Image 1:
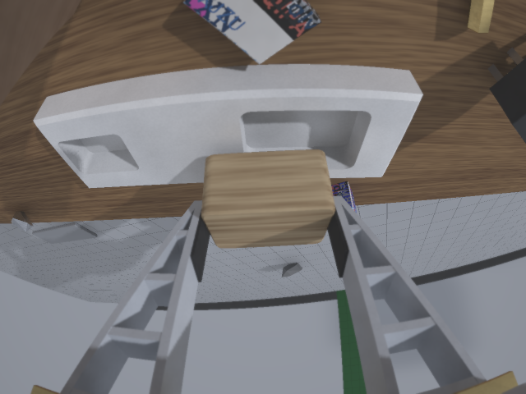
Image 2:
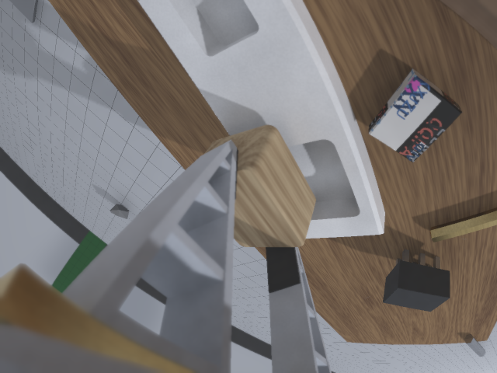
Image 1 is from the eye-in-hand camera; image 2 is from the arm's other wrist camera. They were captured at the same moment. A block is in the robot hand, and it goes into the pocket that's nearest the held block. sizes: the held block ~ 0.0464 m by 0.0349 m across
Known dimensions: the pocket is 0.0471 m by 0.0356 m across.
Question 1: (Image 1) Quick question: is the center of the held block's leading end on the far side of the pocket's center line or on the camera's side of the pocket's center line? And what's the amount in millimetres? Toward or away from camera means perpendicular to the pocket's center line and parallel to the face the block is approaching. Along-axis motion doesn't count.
far side, 15.6 mm
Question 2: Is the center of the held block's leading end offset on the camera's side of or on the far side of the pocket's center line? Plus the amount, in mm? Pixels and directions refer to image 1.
far side, 15.6 mm
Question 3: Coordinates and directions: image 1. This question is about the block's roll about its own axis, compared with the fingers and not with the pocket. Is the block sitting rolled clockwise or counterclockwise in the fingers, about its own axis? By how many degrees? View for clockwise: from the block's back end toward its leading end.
0 deg
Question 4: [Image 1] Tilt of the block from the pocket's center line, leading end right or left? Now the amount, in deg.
left, 1 deg
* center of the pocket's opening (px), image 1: (304, 143)
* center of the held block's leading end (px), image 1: (266, 175)
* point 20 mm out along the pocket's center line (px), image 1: (309, 188)
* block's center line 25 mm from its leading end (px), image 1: (269, 230)
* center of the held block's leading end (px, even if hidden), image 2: (265, 172)
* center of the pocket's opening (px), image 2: (312, 186)
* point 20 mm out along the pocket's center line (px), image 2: (302, 220)
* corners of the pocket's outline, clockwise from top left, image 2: (256, 154), (331, 137), (361, 216), (298, 221)
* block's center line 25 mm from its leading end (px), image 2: (245, 214)
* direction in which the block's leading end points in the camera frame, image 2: [0.35, -0.71, 0.61]
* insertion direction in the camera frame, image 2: [0.36, -0.70, 0.62]
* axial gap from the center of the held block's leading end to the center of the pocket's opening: 3.1 mm
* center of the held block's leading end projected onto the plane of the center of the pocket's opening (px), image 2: (267, 167)
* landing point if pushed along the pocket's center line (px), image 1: (265, 169)
